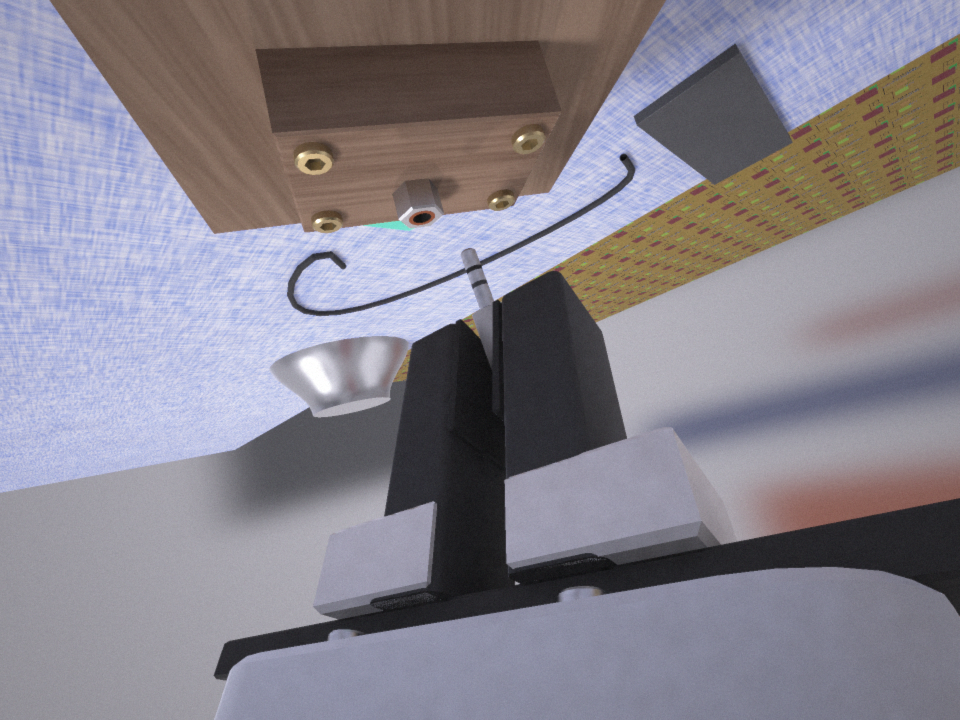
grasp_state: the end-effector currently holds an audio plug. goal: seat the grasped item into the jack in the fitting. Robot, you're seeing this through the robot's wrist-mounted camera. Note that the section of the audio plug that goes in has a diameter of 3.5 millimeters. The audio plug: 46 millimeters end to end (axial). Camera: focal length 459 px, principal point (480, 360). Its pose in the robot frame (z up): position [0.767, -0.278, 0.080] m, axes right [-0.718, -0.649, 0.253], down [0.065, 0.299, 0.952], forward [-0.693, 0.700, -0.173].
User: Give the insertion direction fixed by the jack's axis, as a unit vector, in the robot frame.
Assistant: [0.00, 0.00, -1.00]

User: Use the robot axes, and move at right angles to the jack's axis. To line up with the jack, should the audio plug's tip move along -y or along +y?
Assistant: +y

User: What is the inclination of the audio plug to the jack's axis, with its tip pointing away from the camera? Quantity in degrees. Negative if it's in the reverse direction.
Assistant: -3.5

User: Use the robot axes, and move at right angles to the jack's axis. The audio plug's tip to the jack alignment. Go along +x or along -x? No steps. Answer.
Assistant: +x

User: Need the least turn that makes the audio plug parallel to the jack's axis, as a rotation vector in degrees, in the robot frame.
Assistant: [-1, 6, 0]

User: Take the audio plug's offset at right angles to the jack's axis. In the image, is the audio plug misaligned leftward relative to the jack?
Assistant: No

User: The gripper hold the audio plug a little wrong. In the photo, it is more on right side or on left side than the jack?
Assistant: Right side

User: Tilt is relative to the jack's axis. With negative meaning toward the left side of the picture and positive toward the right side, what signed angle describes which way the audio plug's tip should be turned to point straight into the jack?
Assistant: +4.9°

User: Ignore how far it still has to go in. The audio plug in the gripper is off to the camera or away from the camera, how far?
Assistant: Away from the camera, 2.6 mm.

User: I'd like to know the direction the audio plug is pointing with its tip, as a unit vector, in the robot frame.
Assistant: [0.10, 0.02, -0.99]
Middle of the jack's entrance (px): (422, 218)
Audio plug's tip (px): (467, 250)
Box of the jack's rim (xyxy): [412, 212, 431, 222]
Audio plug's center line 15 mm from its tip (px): (490, 314)
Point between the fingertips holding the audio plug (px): (505, 340)
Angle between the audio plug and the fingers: 40.6 deg
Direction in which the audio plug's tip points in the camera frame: [-0.34, -0.94, 0.11]
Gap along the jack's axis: 8.7 mm
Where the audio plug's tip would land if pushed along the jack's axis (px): (457, 214)
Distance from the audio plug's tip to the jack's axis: 8.1 mm
